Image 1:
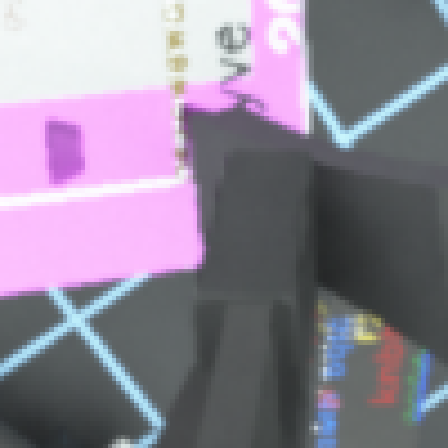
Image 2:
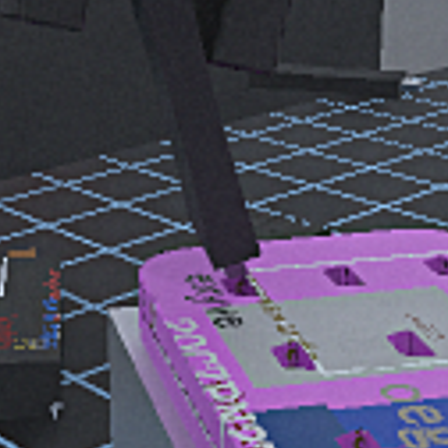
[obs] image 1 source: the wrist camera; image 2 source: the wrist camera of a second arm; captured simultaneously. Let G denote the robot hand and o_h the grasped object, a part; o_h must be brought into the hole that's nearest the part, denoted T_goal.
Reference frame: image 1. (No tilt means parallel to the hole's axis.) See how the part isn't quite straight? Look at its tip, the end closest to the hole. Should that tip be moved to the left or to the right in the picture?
Right

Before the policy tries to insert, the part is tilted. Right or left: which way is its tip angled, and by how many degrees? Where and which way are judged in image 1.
Left, 18.3 degrees

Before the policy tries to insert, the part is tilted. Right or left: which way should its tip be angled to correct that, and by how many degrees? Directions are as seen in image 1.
Right, 18.3 degrees

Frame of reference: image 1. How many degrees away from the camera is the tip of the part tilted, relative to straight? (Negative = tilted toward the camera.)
4.8°

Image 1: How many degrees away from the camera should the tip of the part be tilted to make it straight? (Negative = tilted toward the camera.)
-4.8°

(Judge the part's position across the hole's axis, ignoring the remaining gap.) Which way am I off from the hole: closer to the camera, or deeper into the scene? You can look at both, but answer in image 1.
Deeper into the scene.

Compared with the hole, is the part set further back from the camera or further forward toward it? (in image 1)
Further back
